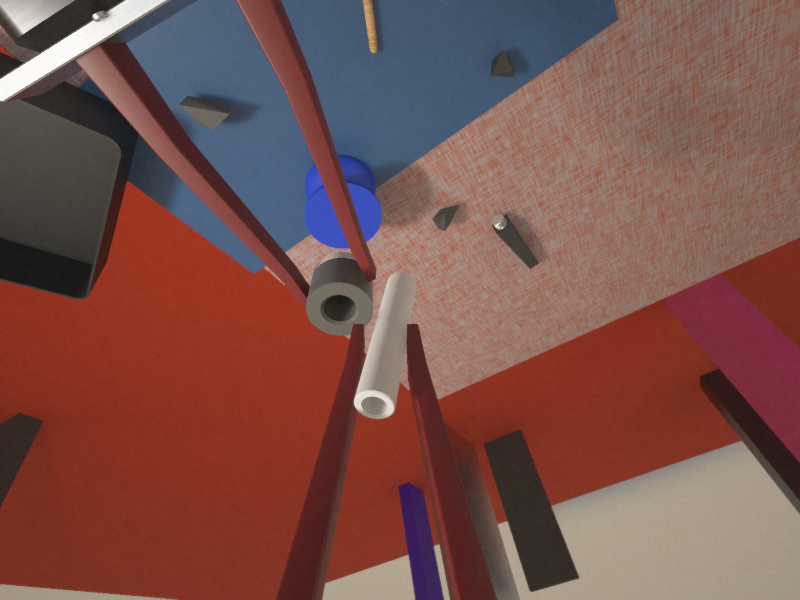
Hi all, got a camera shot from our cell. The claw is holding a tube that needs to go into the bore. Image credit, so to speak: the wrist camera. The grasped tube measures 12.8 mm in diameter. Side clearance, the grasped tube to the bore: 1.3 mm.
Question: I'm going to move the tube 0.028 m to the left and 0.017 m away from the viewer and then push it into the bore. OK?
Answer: No. Tilt the tube's rear end 10° to the right, pivoting on its leading end. Then make that move, and push it straight in.

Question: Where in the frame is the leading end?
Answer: (401, 284)

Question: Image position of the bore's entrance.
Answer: (339, 310)

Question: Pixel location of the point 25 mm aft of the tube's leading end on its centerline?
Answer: (393, 319)

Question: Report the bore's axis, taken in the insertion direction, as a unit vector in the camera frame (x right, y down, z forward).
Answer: [-0.05, -0.59, 0.81]

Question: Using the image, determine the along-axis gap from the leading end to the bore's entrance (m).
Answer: 0.003

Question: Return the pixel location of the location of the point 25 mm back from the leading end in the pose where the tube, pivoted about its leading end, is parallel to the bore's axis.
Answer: (404, 320)

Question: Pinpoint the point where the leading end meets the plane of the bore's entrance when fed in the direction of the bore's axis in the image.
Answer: (401, 281)

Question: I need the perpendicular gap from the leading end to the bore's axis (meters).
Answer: 0.032
